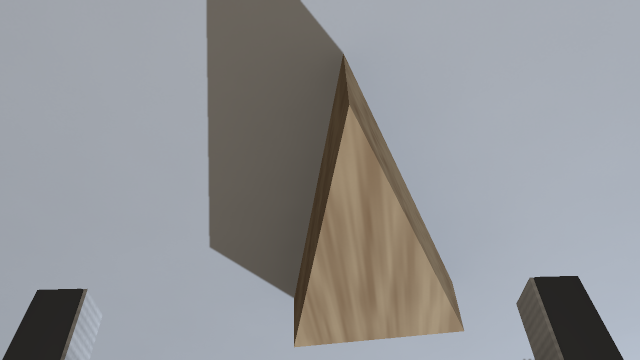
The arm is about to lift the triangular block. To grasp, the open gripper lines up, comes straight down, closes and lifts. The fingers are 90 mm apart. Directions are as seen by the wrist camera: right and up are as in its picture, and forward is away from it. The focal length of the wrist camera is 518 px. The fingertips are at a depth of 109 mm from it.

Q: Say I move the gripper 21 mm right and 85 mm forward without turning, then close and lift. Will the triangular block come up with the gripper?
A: Yes

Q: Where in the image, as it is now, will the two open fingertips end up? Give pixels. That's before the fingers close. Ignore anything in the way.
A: (249, 247) and (488, 241)
